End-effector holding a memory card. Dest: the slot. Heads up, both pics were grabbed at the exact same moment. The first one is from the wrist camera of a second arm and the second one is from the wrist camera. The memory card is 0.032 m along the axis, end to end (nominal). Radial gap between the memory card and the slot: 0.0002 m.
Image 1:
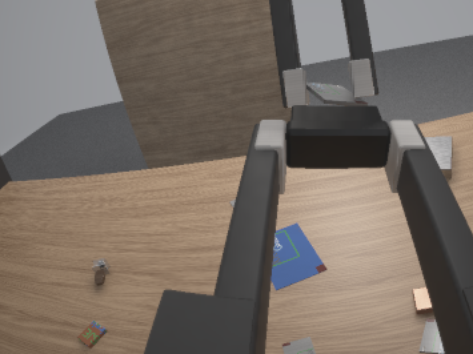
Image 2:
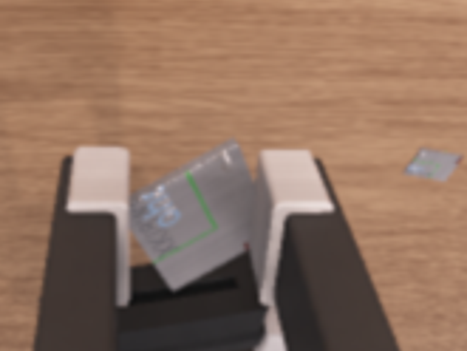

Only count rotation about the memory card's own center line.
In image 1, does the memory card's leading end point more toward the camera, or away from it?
toward
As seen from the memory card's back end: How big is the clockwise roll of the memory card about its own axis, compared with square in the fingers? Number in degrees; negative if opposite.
-22
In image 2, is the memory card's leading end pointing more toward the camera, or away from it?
away
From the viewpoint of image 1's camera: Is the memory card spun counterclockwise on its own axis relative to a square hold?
no
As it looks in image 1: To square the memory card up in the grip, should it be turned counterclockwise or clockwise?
counterclockwise
